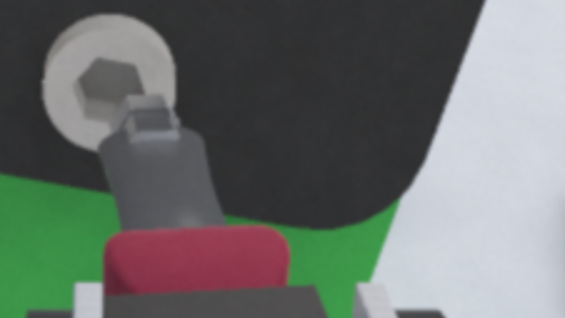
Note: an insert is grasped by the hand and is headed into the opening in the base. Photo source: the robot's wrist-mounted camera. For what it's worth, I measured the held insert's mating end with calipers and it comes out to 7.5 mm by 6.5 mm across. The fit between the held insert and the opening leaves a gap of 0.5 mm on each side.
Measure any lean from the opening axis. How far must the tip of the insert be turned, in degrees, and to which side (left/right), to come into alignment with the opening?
6 degrees, right
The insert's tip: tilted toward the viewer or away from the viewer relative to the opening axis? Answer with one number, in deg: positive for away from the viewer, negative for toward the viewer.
-2
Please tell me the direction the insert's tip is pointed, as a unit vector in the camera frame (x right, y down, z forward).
[-0.10, -0.59, 0.80]
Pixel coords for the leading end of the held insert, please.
(143, 121)
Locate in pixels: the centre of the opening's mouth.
(109, 92)
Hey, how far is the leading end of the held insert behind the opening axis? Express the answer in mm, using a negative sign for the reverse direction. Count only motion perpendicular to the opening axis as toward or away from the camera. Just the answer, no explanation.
0
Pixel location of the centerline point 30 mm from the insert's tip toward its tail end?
(185, 274)
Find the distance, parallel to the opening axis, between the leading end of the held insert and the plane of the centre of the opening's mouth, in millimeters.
8 mm
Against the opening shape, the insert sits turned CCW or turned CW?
CCW
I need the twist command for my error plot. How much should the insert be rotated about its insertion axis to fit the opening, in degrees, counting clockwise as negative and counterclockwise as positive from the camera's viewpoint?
-12°
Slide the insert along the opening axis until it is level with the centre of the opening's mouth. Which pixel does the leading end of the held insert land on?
(142, 90)
